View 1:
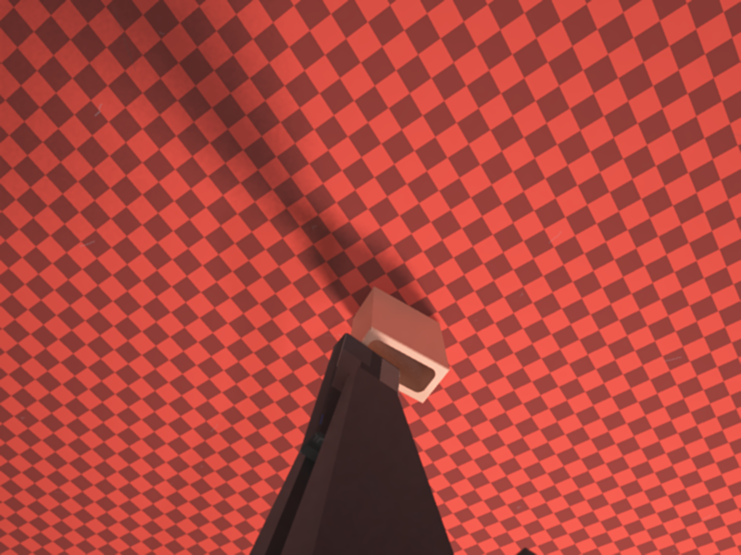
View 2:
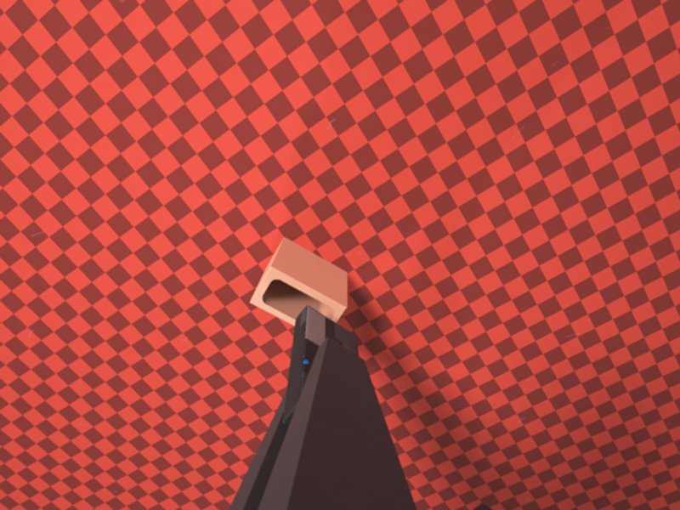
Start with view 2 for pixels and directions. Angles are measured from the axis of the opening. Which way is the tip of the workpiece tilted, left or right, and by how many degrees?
Left, 3 degrees

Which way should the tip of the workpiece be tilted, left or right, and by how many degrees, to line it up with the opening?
Right, 3 degrees

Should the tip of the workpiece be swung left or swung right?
It should be swung right.

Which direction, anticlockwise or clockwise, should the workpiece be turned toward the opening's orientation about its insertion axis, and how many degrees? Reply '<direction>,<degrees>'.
anticlockwise,6

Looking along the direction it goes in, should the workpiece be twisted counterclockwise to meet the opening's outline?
Yes.

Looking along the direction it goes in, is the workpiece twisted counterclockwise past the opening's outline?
No.

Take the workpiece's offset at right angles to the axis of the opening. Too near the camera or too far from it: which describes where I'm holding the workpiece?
Too far from it.

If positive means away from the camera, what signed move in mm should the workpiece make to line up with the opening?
-4.8 mm

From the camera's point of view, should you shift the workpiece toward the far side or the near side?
The near side

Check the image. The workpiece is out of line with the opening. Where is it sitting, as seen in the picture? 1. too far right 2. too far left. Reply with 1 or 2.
1

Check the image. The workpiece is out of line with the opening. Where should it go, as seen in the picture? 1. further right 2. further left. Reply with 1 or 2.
2

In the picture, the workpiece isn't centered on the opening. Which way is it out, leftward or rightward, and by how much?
Rightward, 12.2 mm
